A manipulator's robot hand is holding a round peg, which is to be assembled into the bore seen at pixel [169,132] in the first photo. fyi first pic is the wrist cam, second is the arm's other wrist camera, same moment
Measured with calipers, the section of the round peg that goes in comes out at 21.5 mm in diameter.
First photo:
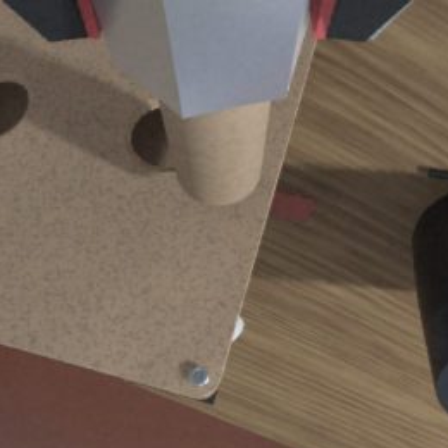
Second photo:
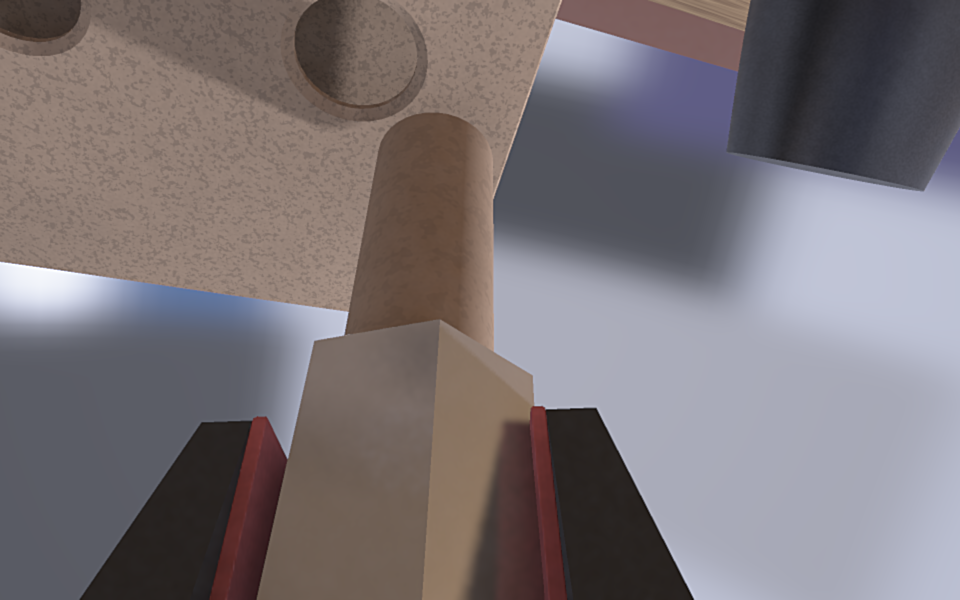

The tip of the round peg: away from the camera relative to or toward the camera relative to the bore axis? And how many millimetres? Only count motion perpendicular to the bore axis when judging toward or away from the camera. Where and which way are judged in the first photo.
toward, 17.0 mm

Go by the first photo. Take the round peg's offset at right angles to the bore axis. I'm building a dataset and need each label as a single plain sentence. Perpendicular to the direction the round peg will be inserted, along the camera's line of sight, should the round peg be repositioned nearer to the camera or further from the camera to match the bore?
It should be repositioned further from the camera.

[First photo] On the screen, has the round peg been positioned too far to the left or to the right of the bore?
It has been positioned too far to the right.

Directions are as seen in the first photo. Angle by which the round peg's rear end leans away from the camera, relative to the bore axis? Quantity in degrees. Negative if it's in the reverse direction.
-1

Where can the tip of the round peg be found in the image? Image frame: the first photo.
(218, 167)

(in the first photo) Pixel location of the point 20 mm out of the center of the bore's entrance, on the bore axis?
(163, 92)

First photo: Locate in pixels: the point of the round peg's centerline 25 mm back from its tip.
(215, 117)

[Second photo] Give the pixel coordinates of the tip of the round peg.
(435, 162)

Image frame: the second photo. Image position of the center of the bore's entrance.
(355, 58)

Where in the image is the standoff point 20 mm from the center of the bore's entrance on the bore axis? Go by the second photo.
(342, 120)

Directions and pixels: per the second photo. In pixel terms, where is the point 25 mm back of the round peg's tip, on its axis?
(427, 257)

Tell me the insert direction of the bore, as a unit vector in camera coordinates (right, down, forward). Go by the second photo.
[-0.03, -0.74, 0.68]

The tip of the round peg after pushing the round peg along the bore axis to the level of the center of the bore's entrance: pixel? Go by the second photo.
(436, 134)

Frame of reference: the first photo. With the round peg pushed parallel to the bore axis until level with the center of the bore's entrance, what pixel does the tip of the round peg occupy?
(217, 182)

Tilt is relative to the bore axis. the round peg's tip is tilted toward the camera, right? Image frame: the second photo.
yes

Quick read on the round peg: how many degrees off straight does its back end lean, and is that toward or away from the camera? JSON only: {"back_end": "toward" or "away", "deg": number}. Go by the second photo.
{"back_end": "away", "deg": 2}

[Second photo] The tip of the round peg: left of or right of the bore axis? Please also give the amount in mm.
right, 16.4 mm
